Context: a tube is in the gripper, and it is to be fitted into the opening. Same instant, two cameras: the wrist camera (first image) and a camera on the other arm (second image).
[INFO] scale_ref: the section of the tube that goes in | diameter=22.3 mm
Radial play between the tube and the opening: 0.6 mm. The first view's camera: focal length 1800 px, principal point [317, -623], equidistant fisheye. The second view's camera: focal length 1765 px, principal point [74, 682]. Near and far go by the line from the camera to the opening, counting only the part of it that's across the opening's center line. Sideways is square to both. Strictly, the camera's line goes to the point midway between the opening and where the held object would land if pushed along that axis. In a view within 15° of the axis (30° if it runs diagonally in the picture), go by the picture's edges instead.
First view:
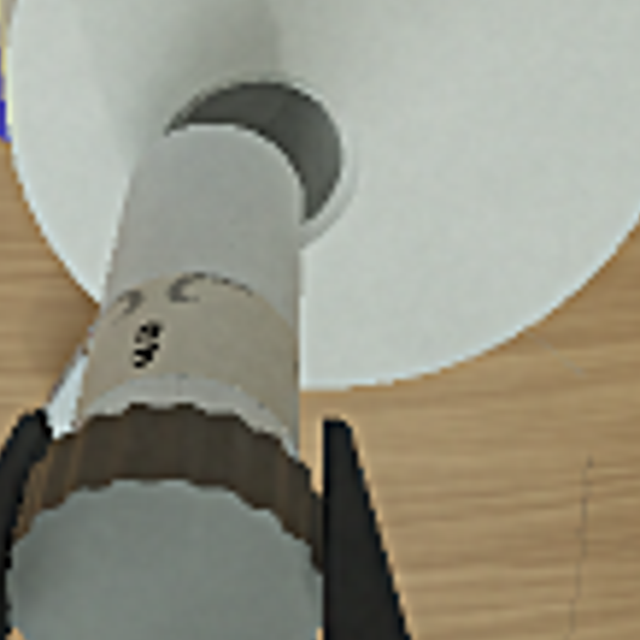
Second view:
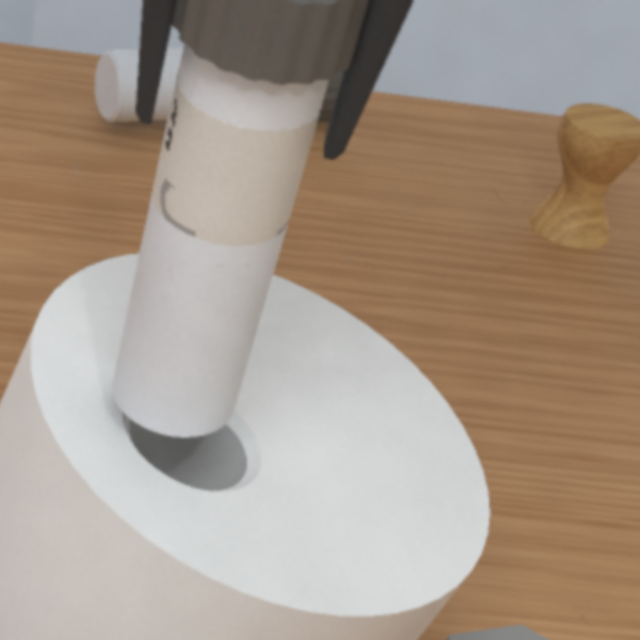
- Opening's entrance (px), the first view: [258, 168]
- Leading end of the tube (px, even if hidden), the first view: [214, 198]
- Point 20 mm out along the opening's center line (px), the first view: [287, 232]
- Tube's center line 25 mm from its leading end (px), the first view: [203, 291]
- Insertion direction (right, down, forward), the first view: [-0.20, 0.02, 0.98]
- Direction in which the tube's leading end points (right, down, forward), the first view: [0.00, 0.00, 1.00]
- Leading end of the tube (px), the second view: [172, 398]
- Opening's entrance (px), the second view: [192, 435]
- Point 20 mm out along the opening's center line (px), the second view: [238, 355]
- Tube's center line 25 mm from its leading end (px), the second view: [200, 285]
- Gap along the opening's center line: 0.69 cm
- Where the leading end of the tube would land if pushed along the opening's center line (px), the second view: [157, 425]
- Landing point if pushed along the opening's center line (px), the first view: [206, 177]

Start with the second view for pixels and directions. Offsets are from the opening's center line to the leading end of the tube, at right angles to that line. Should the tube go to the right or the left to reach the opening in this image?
The right

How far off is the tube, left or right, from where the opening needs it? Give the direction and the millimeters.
6.5 mm left

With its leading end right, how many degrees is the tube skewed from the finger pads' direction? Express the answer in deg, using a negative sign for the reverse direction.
0

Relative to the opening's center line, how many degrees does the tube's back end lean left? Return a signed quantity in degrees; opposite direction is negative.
11
